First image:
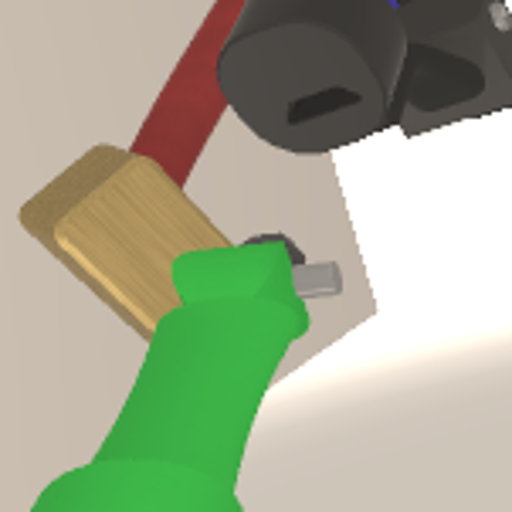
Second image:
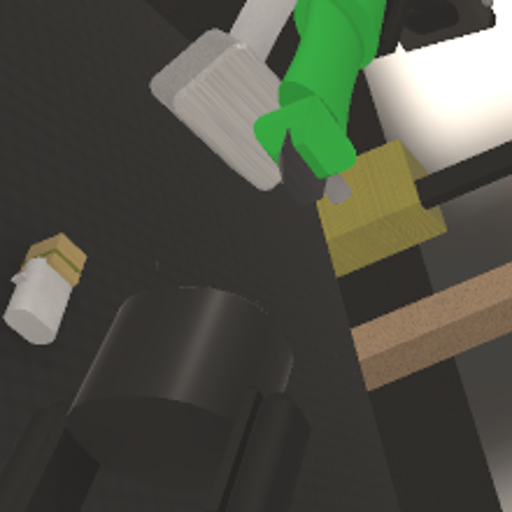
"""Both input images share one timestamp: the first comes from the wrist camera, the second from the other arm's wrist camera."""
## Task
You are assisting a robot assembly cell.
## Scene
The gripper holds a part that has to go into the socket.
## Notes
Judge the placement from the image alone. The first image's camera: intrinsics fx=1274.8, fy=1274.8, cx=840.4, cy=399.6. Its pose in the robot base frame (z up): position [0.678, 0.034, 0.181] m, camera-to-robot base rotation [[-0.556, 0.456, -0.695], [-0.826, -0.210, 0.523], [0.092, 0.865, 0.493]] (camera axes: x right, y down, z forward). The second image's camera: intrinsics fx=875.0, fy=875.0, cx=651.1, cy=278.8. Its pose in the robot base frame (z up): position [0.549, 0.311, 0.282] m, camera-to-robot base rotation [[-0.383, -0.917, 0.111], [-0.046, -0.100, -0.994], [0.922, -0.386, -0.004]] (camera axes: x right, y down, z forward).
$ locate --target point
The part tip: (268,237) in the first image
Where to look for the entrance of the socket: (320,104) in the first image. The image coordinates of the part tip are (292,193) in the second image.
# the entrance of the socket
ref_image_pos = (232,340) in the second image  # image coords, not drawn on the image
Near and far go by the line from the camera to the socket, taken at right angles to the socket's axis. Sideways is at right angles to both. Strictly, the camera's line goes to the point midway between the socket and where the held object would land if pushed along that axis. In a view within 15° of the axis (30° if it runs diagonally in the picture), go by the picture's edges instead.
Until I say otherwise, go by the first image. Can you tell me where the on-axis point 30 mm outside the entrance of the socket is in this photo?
(269,235)
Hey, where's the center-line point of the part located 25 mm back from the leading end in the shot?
(219,345)
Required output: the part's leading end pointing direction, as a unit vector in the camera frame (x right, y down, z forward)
[-0.14, -0.58, 0.80]
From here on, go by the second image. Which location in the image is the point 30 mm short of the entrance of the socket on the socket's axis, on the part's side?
(289,190)
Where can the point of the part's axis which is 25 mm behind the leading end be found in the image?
(315,107)
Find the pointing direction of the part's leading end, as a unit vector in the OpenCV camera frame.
[0.14, 0.67, -0.73]
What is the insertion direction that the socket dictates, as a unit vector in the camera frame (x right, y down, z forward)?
[0.02, 0.75, -0.66]
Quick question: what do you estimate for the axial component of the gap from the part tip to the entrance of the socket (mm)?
25.4
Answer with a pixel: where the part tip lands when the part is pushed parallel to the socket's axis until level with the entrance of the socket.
(244,324)
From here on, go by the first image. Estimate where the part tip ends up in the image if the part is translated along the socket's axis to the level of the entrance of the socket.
(311,128)
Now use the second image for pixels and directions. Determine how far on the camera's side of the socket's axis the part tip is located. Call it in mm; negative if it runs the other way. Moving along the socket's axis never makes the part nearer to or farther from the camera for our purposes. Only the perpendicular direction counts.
4.4
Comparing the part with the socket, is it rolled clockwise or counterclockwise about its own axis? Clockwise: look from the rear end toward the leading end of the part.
clockwise
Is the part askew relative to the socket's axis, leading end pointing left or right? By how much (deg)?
2.8 degrees right
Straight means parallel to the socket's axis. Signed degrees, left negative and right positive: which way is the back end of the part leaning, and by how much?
-2.8°
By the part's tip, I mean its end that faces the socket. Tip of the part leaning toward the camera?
Yes
